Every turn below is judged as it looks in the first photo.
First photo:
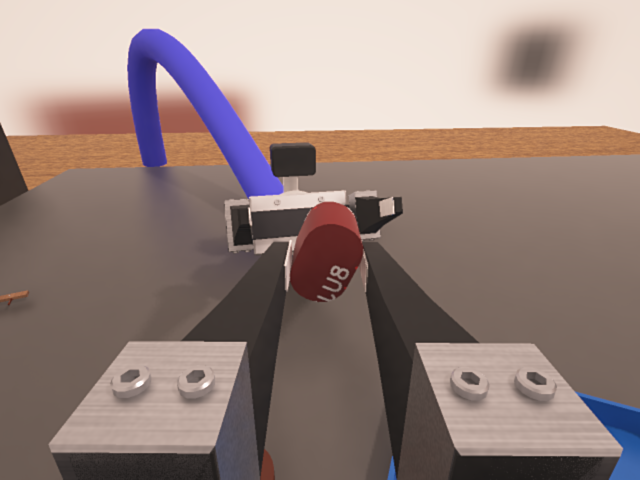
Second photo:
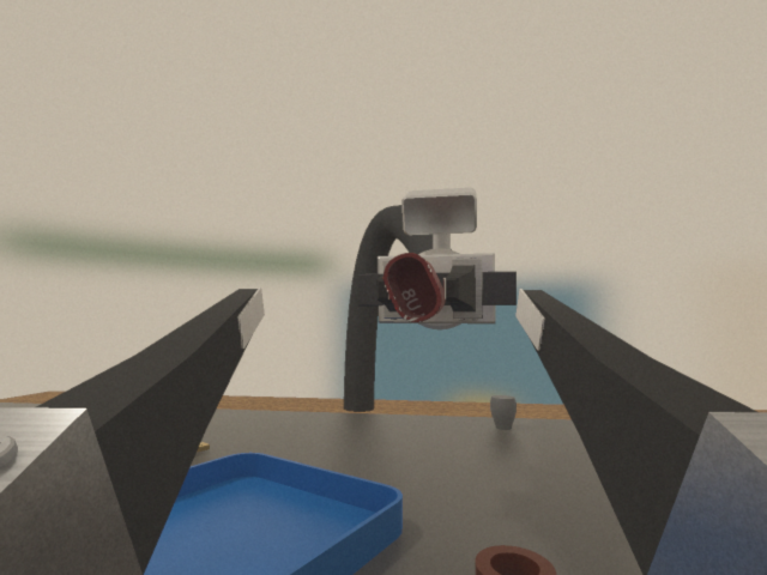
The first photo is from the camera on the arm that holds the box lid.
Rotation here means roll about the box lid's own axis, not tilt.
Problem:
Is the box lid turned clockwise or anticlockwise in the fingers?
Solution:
clockwise
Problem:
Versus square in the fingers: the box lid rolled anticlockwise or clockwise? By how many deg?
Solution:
23.9 deg clockwise
